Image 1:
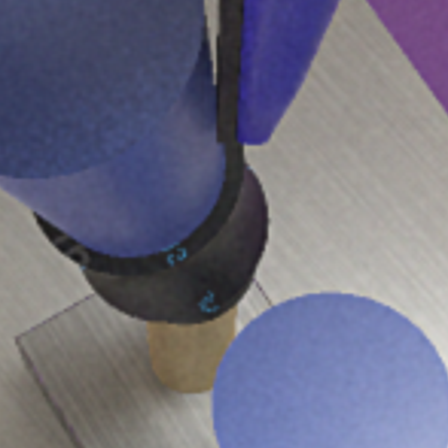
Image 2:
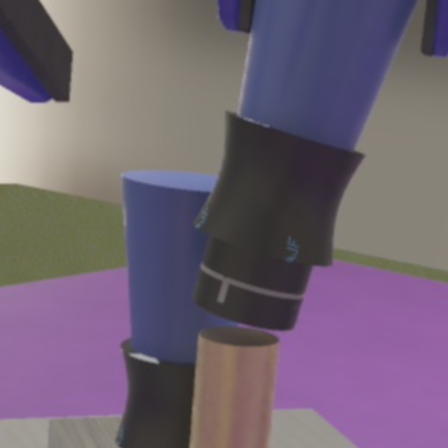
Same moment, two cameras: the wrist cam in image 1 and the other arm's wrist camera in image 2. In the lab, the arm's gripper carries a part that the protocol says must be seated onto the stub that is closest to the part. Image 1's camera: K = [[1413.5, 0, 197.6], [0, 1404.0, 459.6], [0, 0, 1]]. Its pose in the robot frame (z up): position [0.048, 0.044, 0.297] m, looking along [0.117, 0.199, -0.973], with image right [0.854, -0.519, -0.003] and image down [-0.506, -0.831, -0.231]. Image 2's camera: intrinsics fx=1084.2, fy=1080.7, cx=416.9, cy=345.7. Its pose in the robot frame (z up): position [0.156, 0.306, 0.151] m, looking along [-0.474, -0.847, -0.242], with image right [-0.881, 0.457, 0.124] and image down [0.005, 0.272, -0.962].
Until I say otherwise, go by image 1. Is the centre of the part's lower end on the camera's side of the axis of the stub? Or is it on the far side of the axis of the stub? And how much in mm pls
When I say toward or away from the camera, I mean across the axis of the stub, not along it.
Camera's side, 2.1 mm

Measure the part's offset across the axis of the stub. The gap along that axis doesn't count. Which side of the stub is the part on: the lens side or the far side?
the lens side

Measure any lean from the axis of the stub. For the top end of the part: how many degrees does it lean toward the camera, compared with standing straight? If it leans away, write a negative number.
+3°

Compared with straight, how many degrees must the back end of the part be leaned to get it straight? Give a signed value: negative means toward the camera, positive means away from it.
+3°

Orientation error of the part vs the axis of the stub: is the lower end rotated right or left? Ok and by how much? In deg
Right, 10°

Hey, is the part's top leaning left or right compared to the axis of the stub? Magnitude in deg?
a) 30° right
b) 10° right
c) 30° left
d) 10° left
d
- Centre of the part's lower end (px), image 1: (189,258)
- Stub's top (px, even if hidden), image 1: (189,255)
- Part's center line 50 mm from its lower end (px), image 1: (106,123)
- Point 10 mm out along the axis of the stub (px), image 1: (189,229)
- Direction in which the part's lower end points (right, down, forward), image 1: [0.18, 0.17, 0.97]
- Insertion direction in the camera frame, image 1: [0.00, 0.23, 0.97]
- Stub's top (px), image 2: (239,336)
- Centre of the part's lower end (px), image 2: (243,313)
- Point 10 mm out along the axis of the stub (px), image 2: (243,285)
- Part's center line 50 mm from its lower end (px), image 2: (317,60)
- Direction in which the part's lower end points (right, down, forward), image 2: [-0.30, 0.93, 0.18]
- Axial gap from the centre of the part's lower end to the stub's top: 4.0 mm
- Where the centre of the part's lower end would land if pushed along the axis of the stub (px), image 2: (241,333)
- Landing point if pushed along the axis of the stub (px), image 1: (190,268)
